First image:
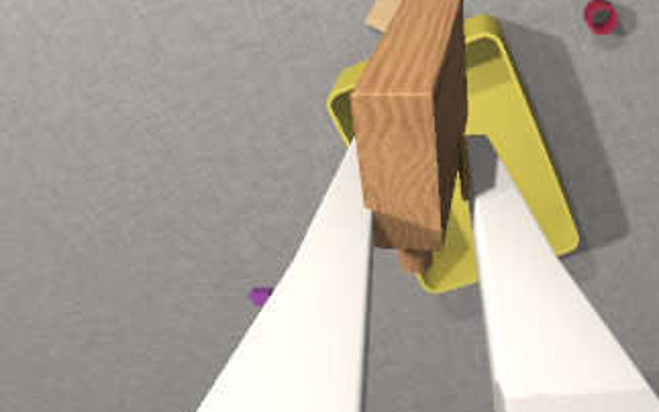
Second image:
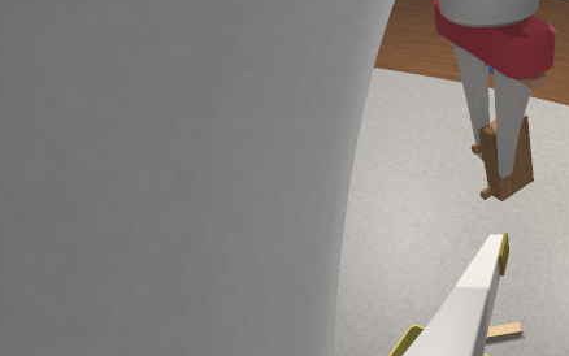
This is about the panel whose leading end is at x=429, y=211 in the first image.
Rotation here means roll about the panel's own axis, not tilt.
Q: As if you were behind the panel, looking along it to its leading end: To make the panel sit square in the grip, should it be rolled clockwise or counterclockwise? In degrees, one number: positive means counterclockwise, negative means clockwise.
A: 10
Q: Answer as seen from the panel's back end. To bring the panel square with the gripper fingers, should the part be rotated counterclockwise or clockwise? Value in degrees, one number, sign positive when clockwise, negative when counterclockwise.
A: -10
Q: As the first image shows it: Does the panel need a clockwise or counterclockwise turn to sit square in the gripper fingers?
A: counterclockwise
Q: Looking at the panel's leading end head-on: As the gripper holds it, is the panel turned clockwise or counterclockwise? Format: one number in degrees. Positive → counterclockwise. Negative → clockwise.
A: 10
